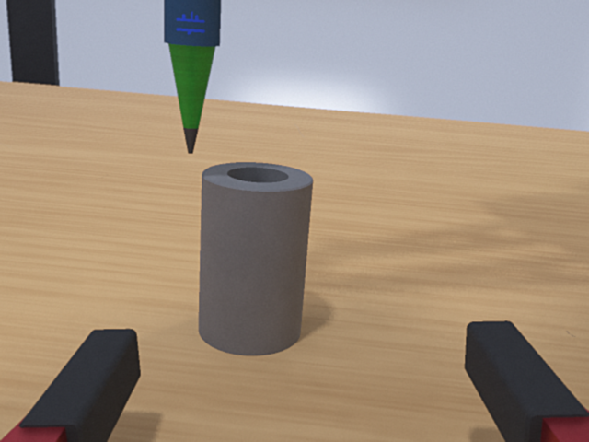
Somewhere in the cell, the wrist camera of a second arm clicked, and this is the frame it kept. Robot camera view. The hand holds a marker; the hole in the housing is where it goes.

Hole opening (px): [258, 174]
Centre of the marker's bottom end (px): [190, 153]
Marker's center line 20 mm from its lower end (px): [191, 69]
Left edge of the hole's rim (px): [227, 173]
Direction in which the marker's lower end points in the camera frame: [-0.07, 0.95, 0.32]
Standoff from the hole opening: 0.0061 m
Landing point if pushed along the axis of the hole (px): [190, 177]
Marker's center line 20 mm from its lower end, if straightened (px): [191, 69]

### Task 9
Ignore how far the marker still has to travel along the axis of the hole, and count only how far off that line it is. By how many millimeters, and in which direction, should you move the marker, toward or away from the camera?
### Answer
5.8 mm away from the camera

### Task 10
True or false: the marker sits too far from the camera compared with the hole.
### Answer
False
